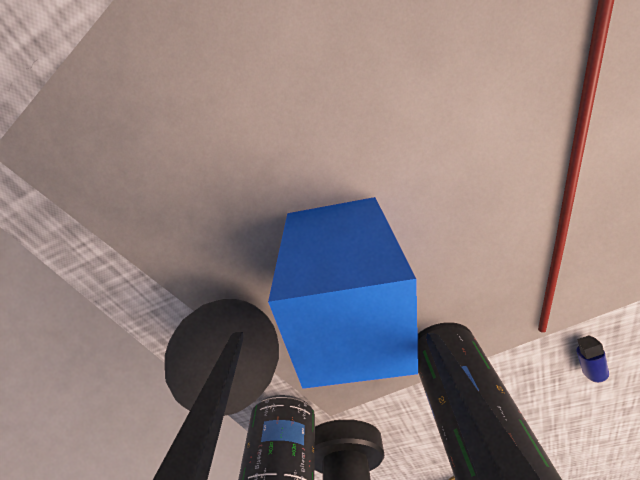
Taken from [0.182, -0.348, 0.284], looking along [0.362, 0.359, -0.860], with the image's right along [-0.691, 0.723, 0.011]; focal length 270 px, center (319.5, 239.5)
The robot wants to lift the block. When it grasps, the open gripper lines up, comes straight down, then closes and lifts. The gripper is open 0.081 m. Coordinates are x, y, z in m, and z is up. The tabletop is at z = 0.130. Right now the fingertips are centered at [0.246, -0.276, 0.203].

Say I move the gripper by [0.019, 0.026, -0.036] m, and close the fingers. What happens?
It slips out as the fingers close.

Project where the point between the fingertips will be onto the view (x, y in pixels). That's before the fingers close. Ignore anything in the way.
[338, 322]
